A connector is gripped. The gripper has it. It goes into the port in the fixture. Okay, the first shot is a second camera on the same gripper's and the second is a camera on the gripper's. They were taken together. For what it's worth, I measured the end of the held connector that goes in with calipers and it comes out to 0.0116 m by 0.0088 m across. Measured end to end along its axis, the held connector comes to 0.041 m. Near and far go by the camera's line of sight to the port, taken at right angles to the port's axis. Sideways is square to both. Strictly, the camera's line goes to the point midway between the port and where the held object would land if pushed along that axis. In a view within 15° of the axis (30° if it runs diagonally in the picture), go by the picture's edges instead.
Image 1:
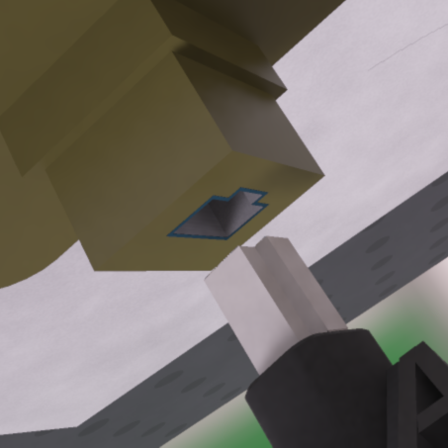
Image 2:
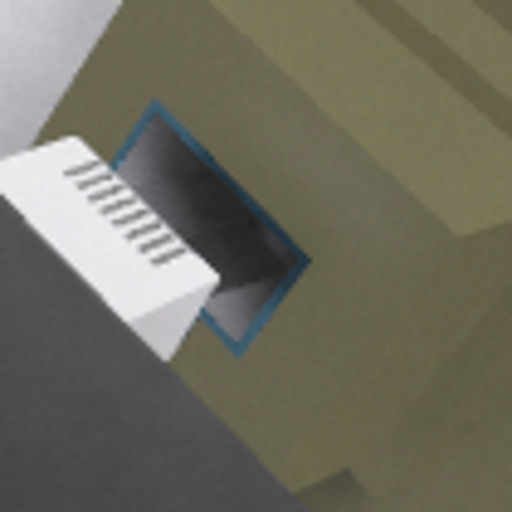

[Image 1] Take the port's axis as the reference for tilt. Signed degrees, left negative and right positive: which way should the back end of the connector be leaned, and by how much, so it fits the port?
-2°

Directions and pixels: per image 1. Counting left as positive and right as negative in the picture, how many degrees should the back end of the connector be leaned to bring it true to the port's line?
2°

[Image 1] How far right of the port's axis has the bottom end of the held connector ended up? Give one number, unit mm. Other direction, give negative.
0.2

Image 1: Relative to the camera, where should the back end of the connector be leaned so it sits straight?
Away from the camera
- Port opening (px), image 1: (220, 219)
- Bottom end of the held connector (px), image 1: (248, 263)
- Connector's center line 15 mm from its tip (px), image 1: (308, 358)
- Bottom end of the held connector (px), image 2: (123, 243)
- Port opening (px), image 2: (195, 224)
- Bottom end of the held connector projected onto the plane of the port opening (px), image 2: (192, 225)
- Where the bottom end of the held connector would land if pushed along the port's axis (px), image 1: (222, 218)
